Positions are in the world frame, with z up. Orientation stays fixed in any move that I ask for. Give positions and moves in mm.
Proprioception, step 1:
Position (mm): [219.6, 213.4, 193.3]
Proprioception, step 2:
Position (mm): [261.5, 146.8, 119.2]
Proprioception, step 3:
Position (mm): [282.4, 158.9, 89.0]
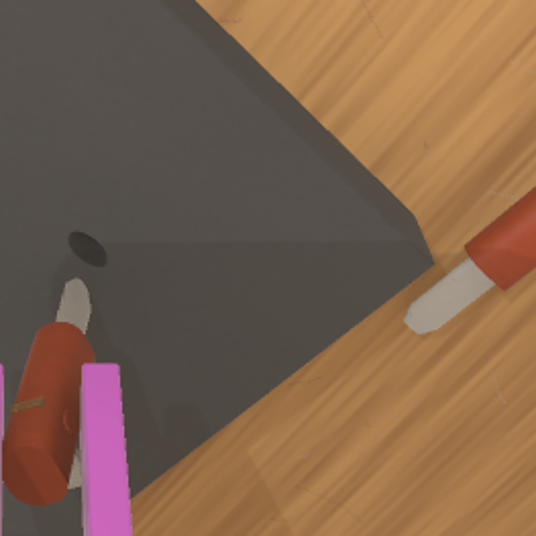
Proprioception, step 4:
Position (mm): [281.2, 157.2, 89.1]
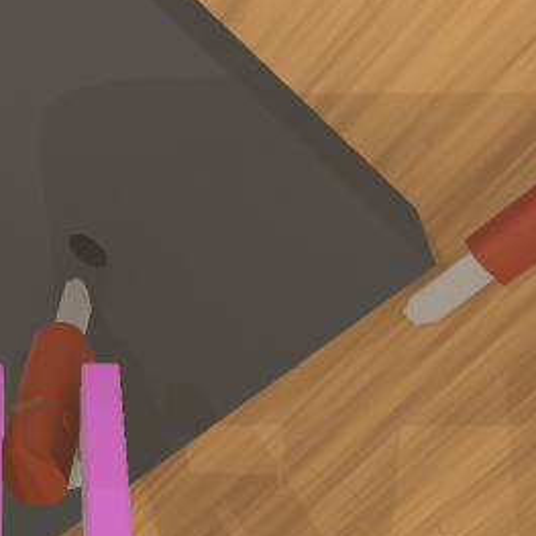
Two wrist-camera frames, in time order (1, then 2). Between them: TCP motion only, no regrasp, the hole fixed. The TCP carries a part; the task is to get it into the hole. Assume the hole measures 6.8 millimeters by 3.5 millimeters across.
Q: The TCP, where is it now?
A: [281.2, 157.2, 89.1]
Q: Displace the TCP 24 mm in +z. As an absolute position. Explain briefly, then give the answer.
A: Now at [281.2, 157.2, 89.1]
Move by [0.0, 0.0, 24.0]
x: 281.2 + 0.0 = 281.2
y: 157.2 + 0.0 = 157.2
z: 89.1 + 24.0 = 113.1
Answer: [281.2, 157.2, 113.1]
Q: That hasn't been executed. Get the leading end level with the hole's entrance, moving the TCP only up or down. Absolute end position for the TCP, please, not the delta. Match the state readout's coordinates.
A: [281.2, 157.2, 88.8]
